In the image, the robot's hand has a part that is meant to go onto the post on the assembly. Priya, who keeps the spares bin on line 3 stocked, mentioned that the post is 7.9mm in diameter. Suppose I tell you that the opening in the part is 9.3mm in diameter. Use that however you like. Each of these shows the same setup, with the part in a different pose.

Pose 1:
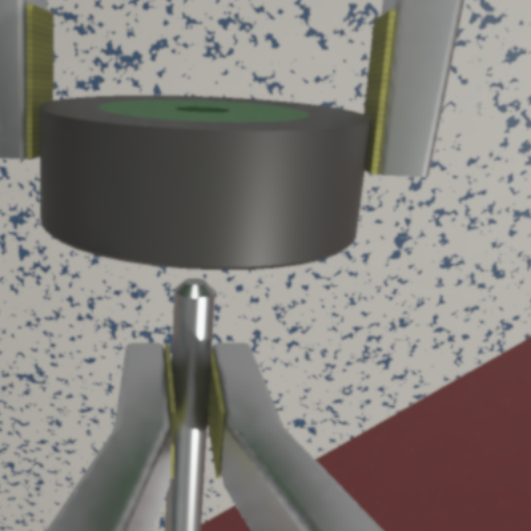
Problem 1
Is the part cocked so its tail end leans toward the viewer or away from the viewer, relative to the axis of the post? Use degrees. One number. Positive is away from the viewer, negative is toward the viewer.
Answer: 2
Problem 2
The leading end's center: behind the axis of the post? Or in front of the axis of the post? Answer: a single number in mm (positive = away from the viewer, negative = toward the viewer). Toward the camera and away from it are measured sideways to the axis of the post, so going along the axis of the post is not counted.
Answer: -5

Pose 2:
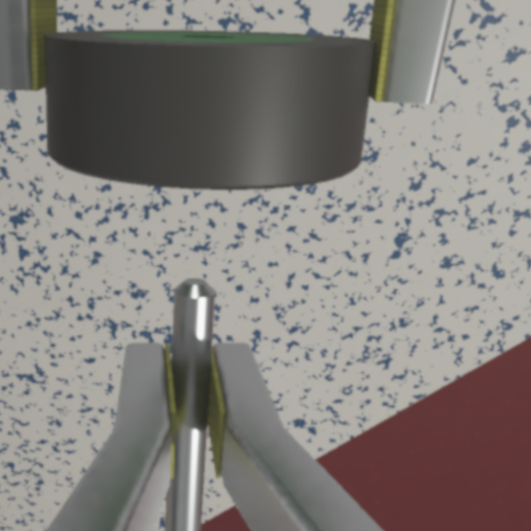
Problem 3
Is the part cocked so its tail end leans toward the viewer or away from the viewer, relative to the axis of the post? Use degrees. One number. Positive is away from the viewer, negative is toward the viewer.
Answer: 0
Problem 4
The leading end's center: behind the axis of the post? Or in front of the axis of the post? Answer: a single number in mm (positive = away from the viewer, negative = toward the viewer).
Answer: 0

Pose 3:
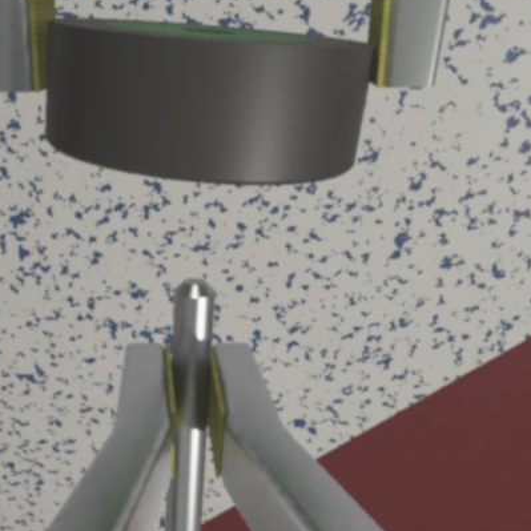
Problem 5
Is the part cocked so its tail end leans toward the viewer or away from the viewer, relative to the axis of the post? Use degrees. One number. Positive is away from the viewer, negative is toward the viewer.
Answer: 0
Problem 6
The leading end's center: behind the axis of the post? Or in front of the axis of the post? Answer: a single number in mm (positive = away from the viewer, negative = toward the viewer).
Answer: 2

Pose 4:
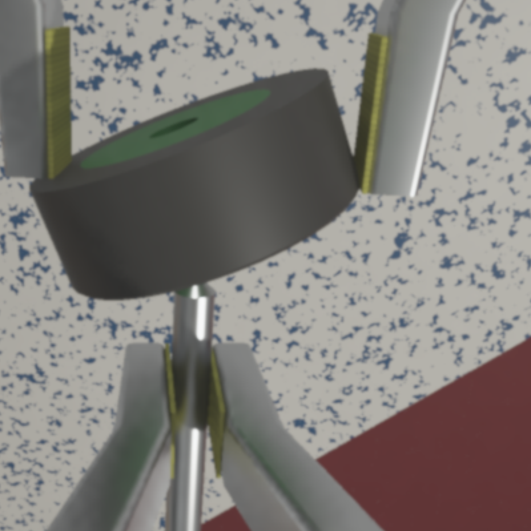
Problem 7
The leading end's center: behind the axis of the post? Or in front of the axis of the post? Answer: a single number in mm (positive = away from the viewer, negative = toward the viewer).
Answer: -1

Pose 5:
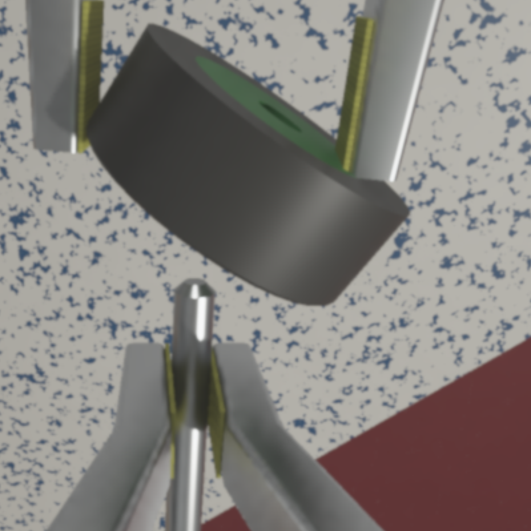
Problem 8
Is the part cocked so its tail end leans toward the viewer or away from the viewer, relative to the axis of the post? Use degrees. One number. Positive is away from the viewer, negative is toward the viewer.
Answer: -3
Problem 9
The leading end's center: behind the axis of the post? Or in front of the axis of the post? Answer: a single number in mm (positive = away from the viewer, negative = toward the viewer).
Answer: 0

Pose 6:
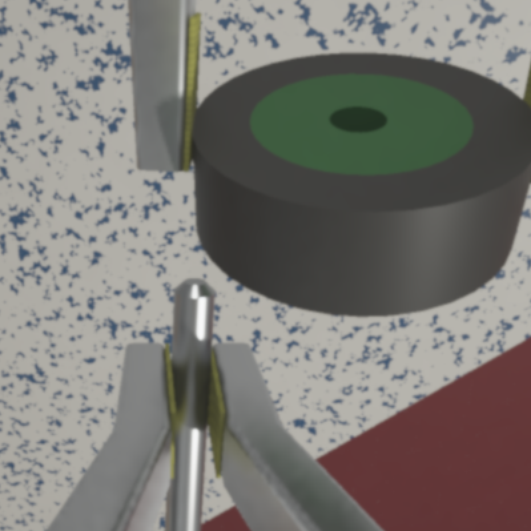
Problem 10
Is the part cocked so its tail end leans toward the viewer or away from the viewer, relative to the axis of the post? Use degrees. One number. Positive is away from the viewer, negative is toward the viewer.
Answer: -19

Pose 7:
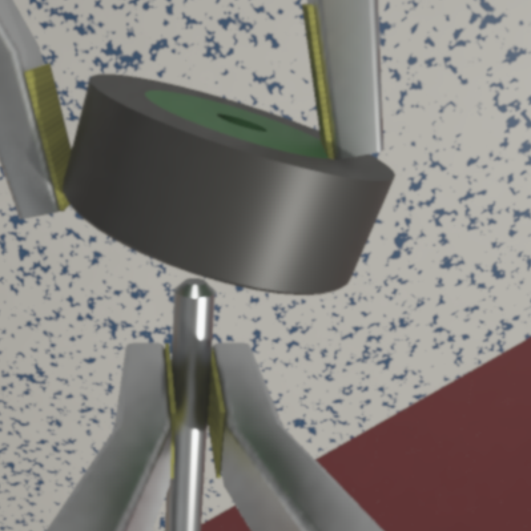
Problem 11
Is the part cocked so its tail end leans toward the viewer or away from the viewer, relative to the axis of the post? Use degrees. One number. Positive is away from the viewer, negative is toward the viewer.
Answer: 0
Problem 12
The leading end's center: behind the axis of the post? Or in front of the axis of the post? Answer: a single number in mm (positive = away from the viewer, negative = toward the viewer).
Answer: 0

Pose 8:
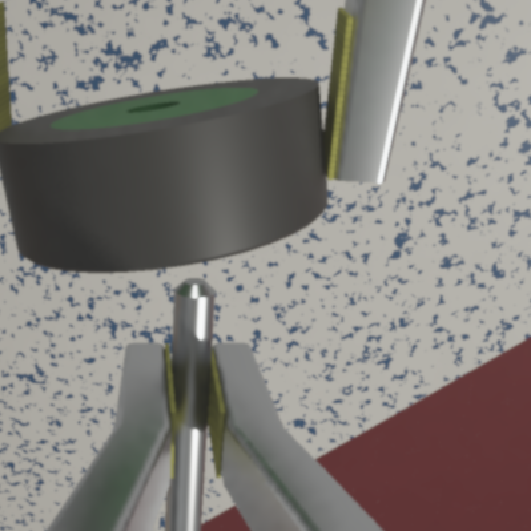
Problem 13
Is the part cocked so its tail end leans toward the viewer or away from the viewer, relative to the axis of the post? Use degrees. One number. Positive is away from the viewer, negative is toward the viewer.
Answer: 0
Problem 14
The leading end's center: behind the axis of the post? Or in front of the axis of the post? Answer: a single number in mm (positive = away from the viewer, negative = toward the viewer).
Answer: -5
